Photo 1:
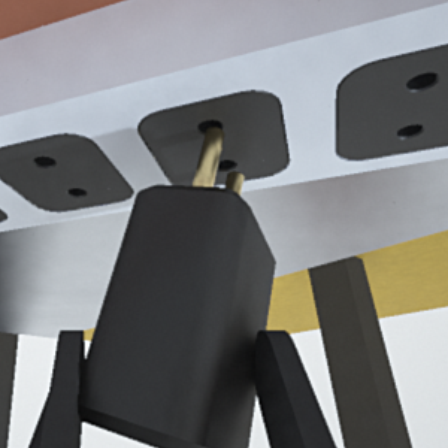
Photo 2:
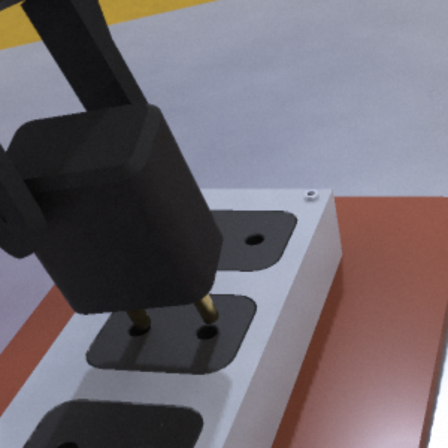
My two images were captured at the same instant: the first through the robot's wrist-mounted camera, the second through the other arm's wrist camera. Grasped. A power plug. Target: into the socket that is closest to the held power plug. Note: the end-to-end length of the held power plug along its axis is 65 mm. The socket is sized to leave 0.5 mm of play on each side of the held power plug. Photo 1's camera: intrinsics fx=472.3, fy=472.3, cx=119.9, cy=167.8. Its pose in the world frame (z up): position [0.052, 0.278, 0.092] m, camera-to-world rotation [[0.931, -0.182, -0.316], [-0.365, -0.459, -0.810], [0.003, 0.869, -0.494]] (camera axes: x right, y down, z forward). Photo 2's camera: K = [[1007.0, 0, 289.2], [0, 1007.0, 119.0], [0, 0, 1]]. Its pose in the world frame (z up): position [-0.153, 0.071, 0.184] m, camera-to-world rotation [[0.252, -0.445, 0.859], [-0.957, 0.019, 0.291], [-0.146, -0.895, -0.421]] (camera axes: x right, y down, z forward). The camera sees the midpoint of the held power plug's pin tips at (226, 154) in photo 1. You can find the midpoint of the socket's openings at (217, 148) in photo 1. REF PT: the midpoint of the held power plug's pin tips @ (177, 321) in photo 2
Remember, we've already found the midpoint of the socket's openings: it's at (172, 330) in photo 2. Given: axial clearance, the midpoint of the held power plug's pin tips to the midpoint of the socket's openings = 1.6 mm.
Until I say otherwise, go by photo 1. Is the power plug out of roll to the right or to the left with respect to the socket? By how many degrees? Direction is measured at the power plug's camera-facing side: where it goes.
5° left
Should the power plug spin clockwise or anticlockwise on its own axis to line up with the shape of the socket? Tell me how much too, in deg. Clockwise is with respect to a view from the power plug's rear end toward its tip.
5° clockwise
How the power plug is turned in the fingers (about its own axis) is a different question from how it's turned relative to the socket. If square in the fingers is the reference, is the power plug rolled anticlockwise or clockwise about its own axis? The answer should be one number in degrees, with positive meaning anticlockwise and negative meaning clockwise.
26
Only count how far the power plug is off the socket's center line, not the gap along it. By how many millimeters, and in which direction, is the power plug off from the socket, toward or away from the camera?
1 mm away from the camera
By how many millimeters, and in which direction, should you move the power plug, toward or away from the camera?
1 mm toward the camera
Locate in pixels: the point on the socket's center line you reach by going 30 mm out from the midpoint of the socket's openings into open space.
(232, 266)
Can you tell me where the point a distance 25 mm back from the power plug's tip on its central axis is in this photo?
(205, 248)
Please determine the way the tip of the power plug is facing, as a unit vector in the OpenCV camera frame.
[0.29, -0.85, 0.45]
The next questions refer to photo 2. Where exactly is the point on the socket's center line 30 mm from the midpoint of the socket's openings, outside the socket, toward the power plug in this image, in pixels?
(148, 231)
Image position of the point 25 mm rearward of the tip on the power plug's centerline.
(140, 259)
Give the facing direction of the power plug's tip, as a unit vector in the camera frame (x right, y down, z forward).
[0.29, 0.73, 0.62]
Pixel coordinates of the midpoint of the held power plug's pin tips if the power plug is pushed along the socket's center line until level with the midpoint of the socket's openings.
(178, 326)
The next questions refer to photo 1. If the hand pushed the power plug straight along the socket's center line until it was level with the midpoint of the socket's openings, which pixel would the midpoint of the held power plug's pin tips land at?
(225, 148)
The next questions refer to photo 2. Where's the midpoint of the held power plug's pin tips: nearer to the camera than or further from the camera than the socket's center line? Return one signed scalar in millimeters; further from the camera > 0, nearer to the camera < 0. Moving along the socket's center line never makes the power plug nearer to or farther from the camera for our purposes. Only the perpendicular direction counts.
1
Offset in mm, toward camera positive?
-1 mm
